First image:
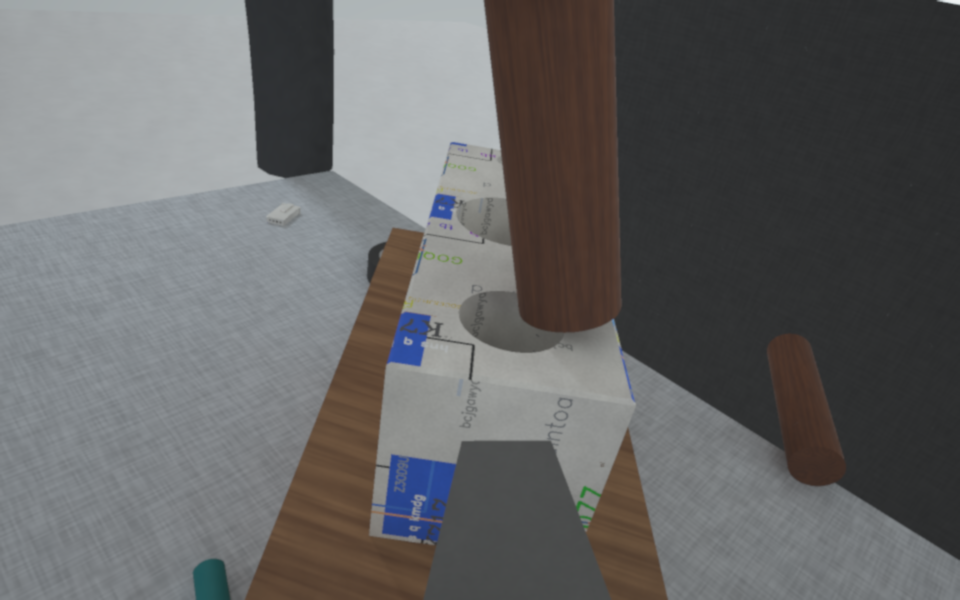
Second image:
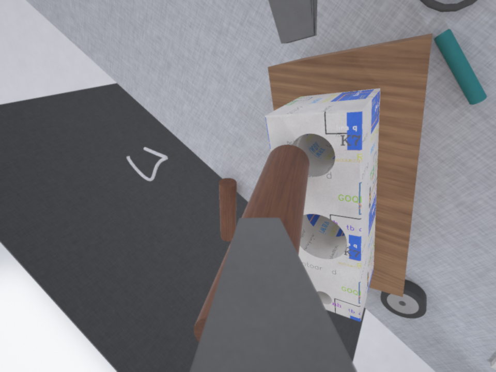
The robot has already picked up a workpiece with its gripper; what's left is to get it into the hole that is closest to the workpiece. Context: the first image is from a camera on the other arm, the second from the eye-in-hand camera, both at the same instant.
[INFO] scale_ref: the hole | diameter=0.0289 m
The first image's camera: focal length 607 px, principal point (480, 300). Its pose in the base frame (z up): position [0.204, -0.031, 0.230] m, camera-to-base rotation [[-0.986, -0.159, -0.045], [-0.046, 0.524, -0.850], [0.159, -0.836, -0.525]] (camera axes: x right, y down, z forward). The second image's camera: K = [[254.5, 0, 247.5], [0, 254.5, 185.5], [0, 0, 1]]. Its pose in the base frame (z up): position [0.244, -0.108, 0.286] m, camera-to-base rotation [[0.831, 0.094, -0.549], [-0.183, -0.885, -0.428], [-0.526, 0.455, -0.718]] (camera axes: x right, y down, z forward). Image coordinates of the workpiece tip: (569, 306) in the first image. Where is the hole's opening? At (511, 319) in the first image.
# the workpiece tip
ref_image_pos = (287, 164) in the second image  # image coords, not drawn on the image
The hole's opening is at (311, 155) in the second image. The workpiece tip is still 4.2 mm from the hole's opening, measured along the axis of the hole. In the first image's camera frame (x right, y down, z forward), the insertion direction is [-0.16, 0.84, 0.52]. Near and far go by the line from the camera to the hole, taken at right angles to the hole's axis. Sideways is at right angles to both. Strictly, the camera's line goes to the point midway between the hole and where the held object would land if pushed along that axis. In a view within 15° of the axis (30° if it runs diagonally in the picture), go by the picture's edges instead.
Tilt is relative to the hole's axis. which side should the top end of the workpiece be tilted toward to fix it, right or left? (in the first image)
right

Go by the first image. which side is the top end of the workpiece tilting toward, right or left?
left

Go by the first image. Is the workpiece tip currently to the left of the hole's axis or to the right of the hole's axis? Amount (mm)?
14 mm right

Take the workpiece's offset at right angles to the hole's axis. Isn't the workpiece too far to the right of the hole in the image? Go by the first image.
Yes

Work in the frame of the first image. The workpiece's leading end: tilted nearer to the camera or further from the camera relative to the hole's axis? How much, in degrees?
1 degree nearer

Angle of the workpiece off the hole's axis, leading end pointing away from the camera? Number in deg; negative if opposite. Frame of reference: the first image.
-1

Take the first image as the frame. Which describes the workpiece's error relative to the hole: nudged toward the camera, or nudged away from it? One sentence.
It's nudged away from the camera.

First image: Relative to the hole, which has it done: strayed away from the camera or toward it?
away
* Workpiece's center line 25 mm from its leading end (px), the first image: (563, 220)
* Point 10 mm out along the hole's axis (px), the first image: (519, 288)
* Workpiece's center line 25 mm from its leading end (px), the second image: (282, 183)
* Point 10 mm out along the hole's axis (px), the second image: (306, 162)
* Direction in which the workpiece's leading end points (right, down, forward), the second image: [0.25, -0.52, 0.81]
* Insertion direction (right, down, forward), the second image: [0.53, -0.46, 0.72]
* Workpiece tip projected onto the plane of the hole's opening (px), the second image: (290, 161)
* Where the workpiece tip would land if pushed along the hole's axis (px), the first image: (565, 319)
